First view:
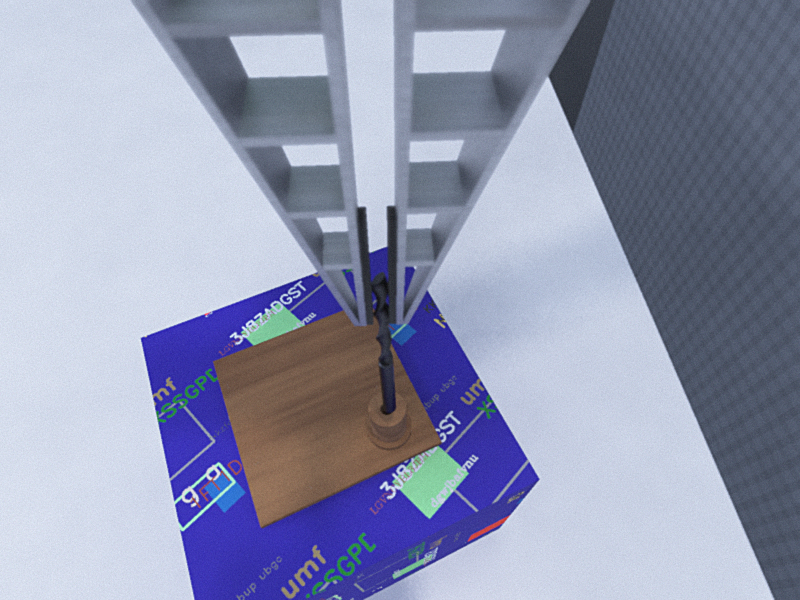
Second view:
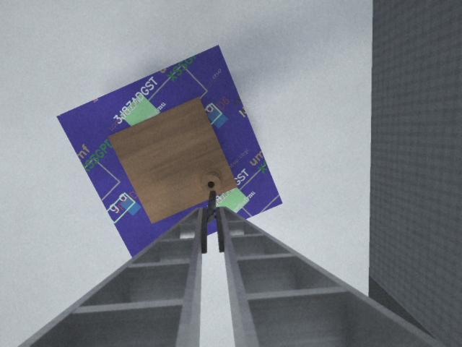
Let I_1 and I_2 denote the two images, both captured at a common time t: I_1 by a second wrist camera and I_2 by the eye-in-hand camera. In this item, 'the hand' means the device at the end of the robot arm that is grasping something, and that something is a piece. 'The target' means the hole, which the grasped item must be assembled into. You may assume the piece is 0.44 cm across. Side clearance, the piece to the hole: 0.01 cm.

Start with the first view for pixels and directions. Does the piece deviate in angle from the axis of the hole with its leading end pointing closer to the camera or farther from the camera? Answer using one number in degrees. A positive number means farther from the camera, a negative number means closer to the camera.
-4
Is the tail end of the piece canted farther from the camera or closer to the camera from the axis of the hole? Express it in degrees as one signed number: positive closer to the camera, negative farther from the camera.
-4
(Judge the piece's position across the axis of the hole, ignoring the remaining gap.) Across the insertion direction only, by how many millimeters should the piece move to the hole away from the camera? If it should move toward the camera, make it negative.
+4.0 mm
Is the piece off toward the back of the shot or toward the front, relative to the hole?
Toward the front
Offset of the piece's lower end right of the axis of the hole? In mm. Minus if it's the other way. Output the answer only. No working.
1.0
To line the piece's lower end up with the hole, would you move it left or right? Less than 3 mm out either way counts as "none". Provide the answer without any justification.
none
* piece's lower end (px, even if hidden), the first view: x=389, y=407
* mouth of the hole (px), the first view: x=387, y=408
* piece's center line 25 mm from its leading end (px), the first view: x=386, y=371
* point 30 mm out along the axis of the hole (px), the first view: x=382, y=372
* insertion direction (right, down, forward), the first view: [0.02, 0.54, 0.84]
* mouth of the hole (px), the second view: x=211, y=184
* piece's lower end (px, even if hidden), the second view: x=212, y=193
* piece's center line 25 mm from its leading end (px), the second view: x=212, y=200
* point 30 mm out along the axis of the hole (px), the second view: x=210, y=194
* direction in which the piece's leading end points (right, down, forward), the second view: [-0.05, -0.10, 0.99]
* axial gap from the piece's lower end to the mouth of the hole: 10.5 mm
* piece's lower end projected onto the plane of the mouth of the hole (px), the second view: x=213, y=190
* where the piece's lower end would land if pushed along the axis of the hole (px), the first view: x=391, y=418
